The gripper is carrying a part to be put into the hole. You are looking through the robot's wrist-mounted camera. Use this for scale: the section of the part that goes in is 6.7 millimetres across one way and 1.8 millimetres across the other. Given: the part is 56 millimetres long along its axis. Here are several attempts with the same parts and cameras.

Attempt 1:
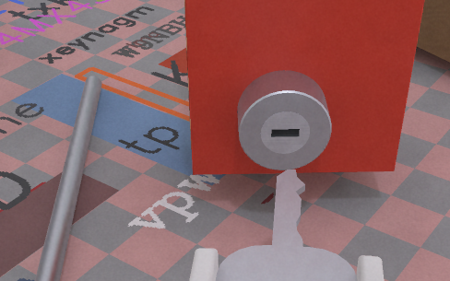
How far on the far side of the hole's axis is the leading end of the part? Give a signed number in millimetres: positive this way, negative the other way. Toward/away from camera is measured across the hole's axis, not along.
0
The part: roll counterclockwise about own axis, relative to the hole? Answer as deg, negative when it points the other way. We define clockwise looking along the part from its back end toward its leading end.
1
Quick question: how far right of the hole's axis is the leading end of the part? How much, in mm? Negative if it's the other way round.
0
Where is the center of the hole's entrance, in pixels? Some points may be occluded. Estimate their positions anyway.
(285, 132)
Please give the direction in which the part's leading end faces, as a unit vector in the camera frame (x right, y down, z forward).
[0.09, -0.65, 0.75]
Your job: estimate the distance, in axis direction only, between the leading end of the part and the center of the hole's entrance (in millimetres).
18 mm

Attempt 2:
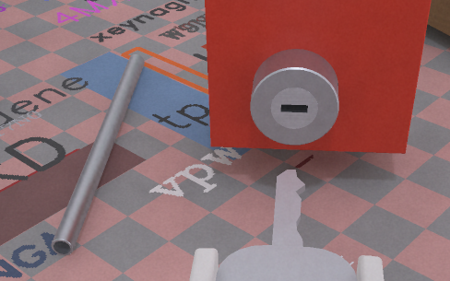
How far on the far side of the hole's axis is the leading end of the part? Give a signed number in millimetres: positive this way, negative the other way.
0
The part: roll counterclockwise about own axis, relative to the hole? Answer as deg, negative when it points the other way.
0
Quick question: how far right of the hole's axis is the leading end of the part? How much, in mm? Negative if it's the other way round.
0
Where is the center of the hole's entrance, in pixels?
(294, 108)
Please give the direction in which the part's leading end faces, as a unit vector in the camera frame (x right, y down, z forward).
[0.09, -0.65, 0.75]
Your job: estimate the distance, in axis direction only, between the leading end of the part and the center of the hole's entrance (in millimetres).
30 mm
